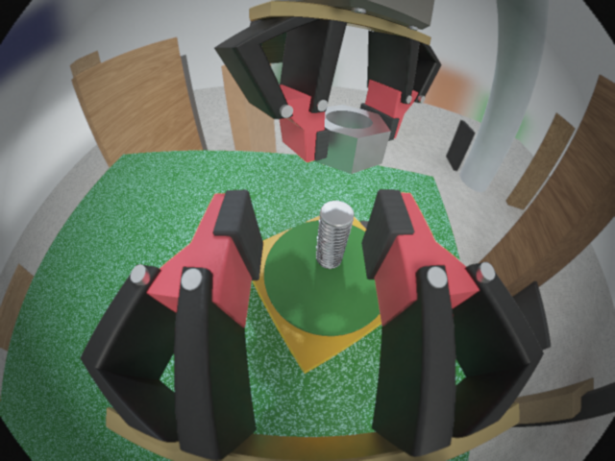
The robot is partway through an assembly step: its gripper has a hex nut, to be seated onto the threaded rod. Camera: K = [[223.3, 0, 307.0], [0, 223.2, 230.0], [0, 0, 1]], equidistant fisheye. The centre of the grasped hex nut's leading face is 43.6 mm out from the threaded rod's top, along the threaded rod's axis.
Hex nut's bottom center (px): (344, 151)
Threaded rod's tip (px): (337, 212)
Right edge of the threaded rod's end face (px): (353, 215)
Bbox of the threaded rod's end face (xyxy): [321, 201, 353, 224]
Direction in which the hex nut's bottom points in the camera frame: [-0.02, 0.62, 0.78]
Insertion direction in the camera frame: [-0.02, 0.62, 0.78]
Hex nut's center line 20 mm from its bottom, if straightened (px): (349, 119)
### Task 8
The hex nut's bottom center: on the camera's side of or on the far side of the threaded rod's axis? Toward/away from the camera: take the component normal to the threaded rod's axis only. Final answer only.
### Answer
Far side
